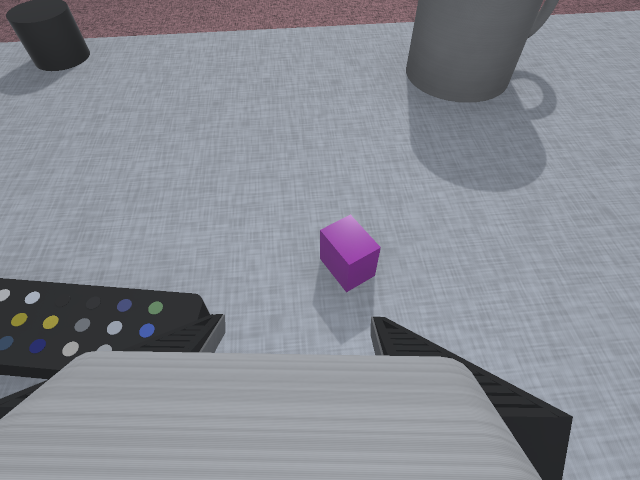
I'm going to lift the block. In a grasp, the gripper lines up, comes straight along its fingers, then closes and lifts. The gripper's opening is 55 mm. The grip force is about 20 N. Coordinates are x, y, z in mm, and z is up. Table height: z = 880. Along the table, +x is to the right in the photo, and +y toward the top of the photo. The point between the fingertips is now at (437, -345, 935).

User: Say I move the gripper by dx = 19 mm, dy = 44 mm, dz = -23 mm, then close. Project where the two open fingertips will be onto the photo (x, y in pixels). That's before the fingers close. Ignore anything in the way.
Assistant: (285, 261) and (397, 262)

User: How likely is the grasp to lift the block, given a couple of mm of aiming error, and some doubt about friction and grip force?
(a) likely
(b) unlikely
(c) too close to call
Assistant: b
